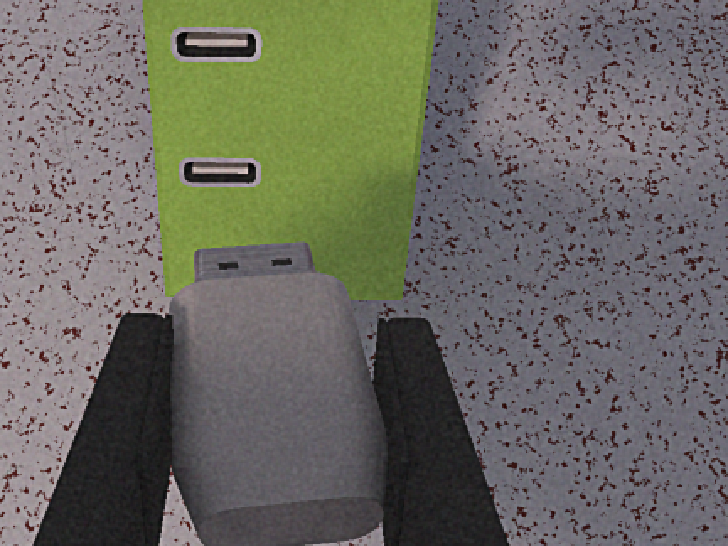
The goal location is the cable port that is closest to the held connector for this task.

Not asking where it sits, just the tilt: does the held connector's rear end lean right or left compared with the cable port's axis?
Right
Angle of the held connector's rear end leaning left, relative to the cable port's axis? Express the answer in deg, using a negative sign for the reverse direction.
-8
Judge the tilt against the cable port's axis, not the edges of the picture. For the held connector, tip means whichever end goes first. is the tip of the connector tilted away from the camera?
no
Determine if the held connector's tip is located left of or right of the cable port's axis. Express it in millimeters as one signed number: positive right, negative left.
8.2
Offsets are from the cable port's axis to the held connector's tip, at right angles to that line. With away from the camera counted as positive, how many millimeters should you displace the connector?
1.7 mm
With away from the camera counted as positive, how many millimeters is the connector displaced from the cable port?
-1.7 mm
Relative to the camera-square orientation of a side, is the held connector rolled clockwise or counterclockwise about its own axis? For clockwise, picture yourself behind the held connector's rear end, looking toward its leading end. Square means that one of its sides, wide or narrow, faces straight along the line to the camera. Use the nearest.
Clockwise
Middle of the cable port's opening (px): (216, 44)
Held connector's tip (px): (252, 257)
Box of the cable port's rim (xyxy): [175, 31, 256, 57]
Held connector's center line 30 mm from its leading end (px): (286, 492)
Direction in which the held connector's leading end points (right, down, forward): [-0.11, -0.57, 0.81]
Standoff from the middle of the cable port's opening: 59.8 mm
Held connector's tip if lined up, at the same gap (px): (179, 261)
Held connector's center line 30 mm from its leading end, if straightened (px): (240, 483)
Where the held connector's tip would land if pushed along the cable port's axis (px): (263, 41)
